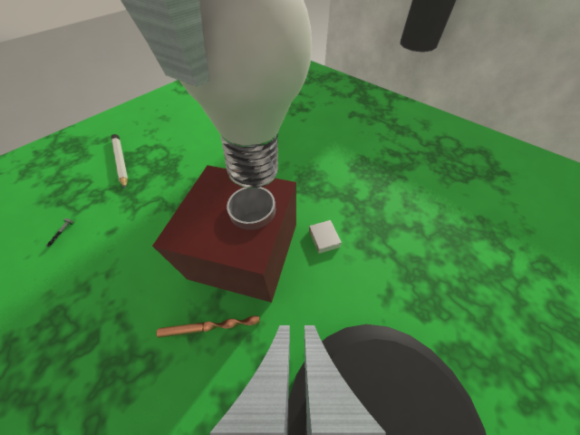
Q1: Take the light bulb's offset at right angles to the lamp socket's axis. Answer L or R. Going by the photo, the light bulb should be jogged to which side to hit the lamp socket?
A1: L
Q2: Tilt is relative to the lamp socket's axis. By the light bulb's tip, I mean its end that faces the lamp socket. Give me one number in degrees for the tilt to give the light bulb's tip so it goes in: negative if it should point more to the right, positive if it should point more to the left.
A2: -5°
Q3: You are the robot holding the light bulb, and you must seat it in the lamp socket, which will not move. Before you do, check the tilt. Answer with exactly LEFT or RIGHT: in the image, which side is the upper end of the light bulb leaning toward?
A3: RIGHT
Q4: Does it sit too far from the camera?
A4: No.
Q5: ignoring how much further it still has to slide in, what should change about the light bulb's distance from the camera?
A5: make it farther
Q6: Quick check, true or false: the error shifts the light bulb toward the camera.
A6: True
